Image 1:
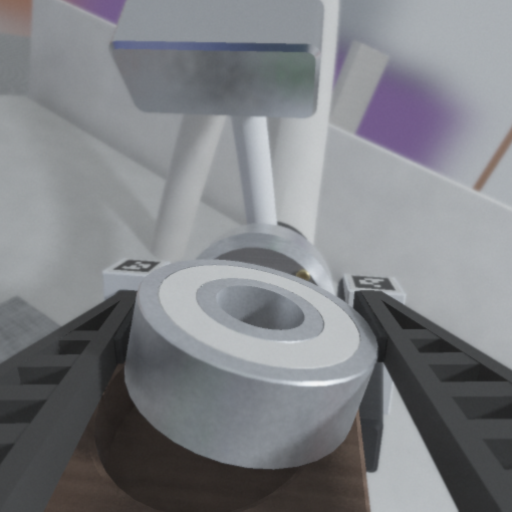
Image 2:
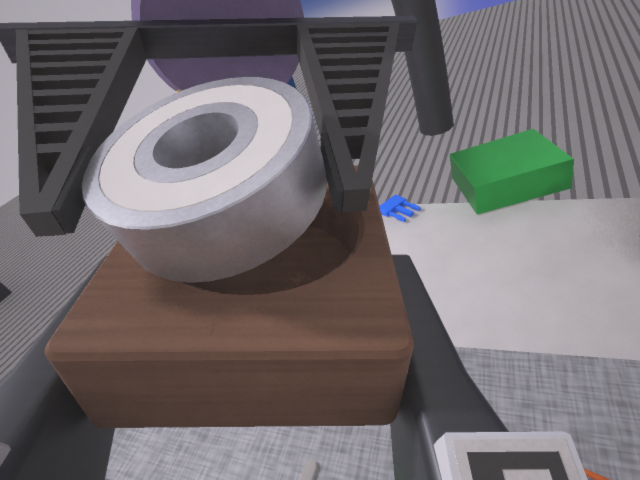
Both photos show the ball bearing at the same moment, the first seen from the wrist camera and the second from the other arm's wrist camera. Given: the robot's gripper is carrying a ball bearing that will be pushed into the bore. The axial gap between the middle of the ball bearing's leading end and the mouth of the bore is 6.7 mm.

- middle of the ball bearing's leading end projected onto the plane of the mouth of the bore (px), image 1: (242, 397)
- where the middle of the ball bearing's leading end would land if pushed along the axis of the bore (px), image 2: (230, 221)
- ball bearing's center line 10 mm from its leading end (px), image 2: (206, 159)
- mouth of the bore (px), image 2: (260, 220)
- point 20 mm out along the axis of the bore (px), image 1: (204, 317)
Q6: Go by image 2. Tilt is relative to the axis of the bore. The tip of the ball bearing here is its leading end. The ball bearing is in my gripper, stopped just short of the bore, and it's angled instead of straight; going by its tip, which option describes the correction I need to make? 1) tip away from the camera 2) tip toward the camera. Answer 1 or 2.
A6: 2
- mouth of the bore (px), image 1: (210, 395)
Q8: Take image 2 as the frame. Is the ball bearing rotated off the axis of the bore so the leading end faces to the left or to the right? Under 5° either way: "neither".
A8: right
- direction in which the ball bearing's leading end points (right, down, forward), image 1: [-0.24, 0.93, 0.28]
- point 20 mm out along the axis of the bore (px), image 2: (251, 135)
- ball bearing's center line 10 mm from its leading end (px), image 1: (254, 328)
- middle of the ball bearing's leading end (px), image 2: (226, 196)
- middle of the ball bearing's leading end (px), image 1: (242, 373)
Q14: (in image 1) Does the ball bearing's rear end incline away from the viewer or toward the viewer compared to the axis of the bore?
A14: away
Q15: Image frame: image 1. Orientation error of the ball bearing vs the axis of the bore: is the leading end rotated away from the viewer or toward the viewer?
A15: toward
